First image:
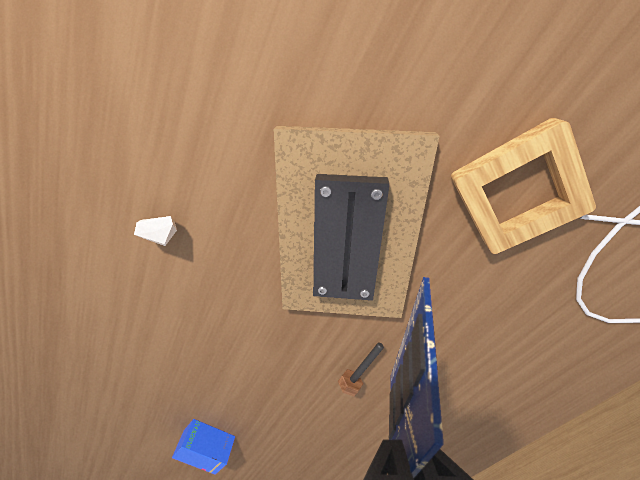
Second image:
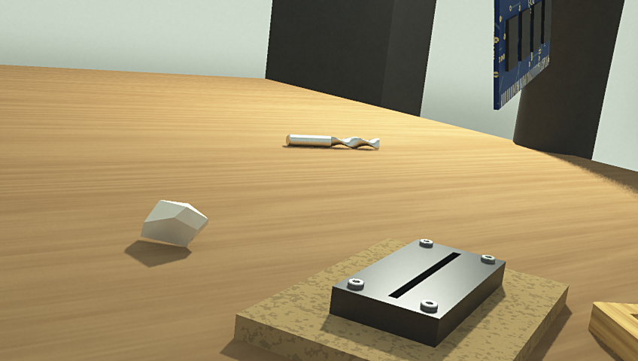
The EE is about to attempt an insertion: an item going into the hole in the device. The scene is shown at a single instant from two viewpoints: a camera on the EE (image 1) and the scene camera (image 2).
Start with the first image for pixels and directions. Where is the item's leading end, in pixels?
(406, 335)

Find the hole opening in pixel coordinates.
(347, 246)

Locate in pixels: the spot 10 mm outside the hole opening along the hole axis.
(347, 256)

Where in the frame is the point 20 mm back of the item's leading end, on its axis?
(407, 396)

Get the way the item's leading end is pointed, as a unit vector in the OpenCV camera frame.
[0.18, -0.67, 0.72]

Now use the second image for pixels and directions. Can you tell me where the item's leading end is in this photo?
(524, 85)

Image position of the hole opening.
(428, 272)

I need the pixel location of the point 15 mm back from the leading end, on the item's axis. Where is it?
(524, 38)

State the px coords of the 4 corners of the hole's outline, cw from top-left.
(387, 295), (453, 251), (461, 254), (397, 298)

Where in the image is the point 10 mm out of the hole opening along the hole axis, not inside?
(432, 245)

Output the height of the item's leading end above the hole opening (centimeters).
6.76

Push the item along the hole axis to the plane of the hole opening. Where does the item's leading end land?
(490, 282)

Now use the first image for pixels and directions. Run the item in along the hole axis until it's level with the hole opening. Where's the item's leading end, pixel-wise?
(386, 236)

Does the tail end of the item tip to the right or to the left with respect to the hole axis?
left

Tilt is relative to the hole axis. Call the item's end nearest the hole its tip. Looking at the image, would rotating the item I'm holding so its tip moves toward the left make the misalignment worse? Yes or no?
No

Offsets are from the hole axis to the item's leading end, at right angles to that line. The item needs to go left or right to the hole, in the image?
Left

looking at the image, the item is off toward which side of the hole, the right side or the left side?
the right side

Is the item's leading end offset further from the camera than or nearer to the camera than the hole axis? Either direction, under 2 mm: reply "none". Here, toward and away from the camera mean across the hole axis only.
nearer

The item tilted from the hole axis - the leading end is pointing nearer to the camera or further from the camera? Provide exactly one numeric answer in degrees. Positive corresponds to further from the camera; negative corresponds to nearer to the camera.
-11

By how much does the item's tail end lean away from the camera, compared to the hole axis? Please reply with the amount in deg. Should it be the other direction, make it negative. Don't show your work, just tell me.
+11

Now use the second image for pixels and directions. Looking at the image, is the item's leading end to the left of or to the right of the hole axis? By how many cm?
2.11 cm right
